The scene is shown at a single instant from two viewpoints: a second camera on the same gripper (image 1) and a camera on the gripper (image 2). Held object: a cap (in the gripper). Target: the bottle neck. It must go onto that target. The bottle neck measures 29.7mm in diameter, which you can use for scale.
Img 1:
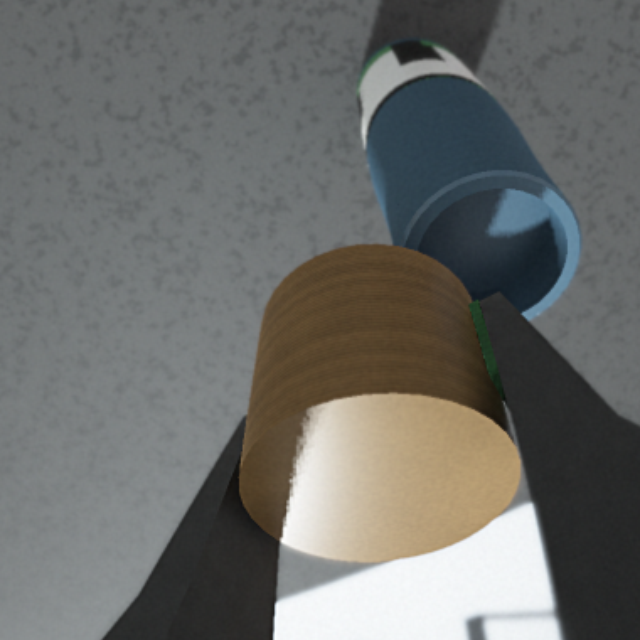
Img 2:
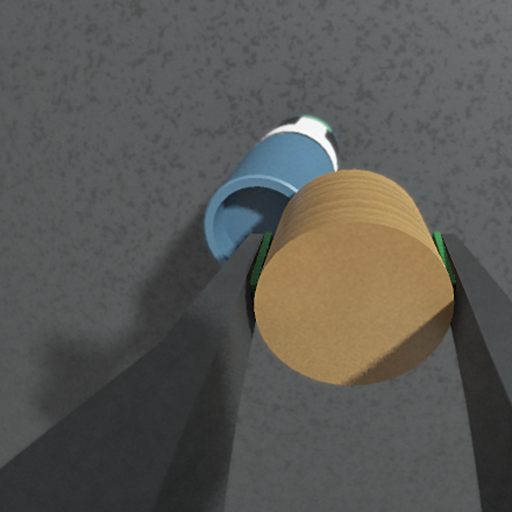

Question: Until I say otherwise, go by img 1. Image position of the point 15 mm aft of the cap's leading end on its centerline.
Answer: (374, 405)
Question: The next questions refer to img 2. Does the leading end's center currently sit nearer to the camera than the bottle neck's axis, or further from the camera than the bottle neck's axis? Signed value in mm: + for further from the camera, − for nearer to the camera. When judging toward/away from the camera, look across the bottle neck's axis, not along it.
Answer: -6.2
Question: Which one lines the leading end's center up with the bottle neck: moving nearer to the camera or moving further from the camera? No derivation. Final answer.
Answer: Further
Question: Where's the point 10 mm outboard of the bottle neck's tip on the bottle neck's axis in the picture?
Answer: (250, 251)
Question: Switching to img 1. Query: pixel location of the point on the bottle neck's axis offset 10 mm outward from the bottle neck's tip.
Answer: (510, 297)
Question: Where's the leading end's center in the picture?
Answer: (369, 337)
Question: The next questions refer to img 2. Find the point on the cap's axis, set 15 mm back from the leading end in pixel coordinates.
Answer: (352, 271)
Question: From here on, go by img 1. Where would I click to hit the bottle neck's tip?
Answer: (493, 260)
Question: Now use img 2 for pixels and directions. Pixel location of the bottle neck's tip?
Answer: (259, 233)
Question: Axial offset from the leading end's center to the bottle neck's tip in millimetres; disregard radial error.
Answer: 3.5 mm
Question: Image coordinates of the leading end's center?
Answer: (351, 239)
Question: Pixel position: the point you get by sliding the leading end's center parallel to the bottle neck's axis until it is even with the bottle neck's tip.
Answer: (351, 233)
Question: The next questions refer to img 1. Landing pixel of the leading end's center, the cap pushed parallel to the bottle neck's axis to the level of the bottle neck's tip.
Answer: (368, 323)
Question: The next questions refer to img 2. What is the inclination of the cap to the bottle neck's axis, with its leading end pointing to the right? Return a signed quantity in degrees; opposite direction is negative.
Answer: -1
